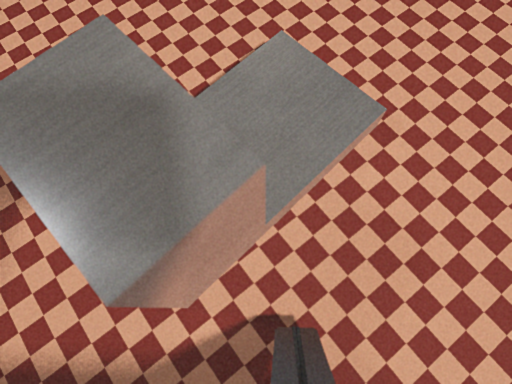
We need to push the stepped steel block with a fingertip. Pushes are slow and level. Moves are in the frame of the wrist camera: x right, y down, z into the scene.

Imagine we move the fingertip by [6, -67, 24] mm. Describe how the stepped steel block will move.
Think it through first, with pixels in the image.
The push goes from [295, 331] to [302, 142].
In the image, it goes mostly up.
The center of mass is at [191, 167]. Projected to the push's height, it's at [201, 186].
The push's line passes right of the center of mass.
Pushing up, right of the center of mass, turns it counterclockwise.
Answer: It slides, and turns counterclockwise by about 20° (seen from above).

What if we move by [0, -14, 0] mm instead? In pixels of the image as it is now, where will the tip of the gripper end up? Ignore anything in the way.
[295, 289]

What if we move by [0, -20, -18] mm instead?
[303, 286]
